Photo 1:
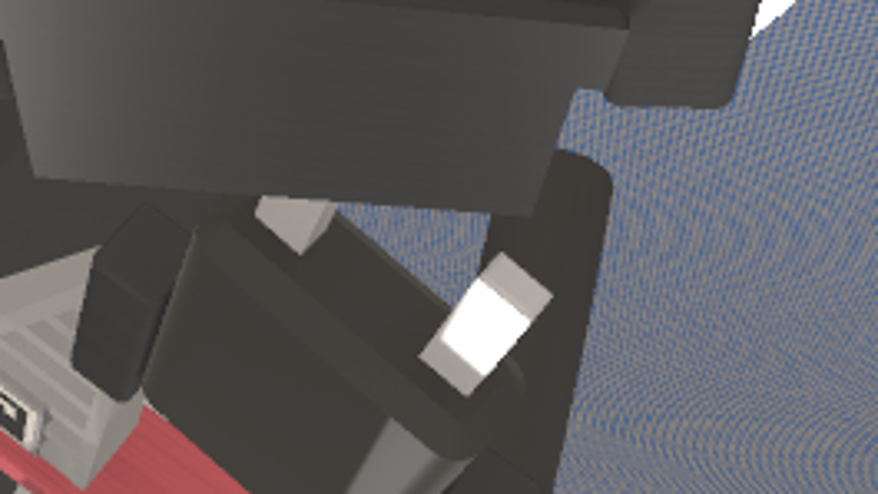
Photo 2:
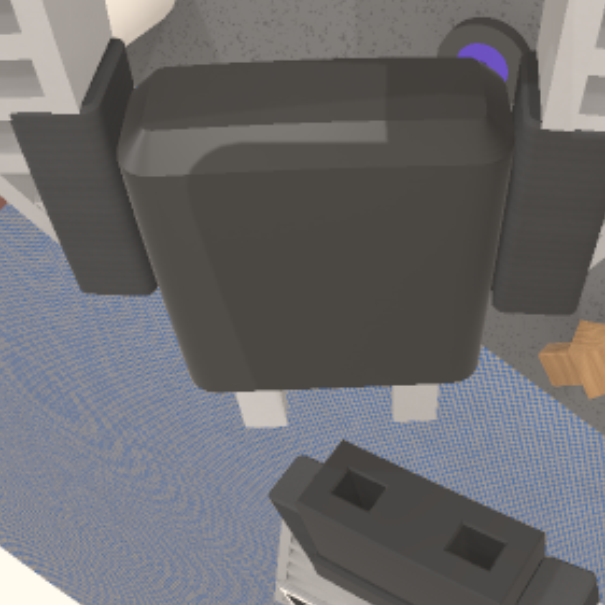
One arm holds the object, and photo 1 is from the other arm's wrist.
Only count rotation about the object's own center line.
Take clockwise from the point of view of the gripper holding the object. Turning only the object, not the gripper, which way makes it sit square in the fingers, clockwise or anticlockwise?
Clockwise
